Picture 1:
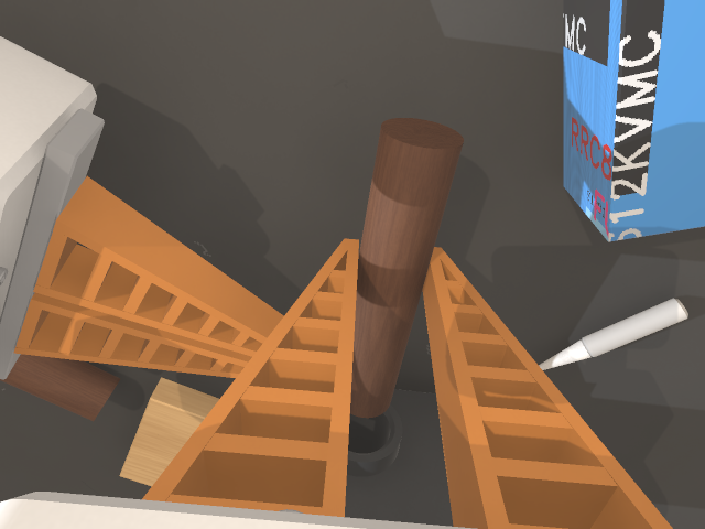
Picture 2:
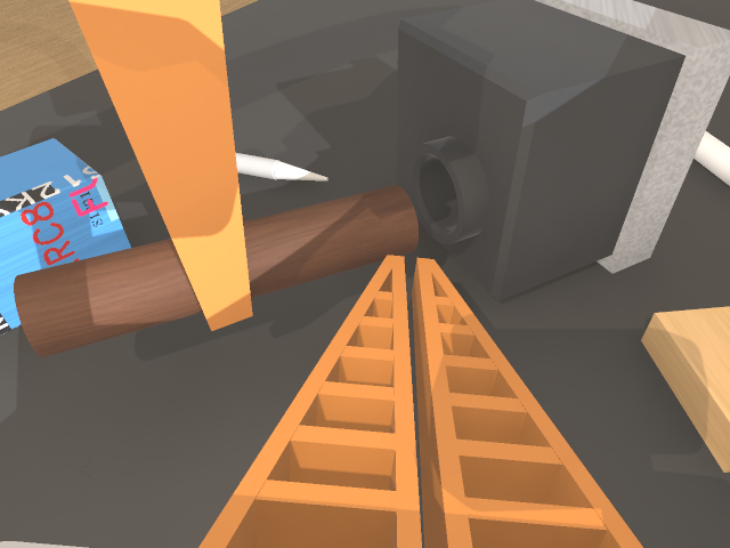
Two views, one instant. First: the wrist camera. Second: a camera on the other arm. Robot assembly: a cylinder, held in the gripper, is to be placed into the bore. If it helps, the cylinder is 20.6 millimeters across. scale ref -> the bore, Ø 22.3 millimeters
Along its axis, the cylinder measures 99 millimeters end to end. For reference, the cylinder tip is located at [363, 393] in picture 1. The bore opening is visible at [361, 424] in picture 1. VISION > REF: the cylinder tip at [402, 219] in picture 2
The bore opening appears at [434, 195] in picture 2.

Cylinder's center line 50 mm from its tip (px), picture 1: [387, 288]
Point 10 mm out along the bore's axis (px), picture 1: [364, 406]
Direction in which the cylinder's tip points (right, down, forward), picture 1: [-0.13, 0.81, 0.57]
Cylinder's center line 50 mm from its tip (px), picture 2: [236, 262]
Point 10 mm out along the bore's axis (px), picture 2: [405, 204]
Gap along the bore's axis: 11.2 mm
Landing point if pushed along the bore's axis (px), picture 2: [434, 208]
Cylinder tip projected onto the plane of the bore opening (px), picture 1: [360, 413]
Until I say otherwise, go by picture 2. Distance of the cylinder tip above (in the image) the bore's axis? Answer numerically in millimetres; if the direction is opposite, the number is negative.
-3.8
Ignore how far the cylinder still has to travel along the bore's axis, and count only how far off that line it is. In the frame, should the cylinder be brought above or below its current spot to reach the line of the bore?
Above
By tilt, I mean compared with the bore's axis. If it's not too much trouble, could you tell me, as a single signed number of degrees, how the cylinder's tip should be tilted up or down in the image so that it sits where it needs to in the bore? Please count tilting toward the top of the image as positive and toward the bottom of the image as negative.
+3°
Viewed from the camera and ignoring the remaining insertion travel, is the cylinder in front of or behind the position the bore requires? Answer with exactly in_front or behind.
behind
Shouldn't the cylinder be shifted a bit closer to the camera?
Yes
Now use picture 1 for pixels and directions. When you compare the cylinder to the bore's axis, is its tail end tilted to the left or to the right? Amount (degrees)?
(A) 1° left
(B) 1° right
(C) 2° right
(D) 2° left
C
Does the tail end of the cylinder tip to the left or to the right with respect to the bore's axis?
Right
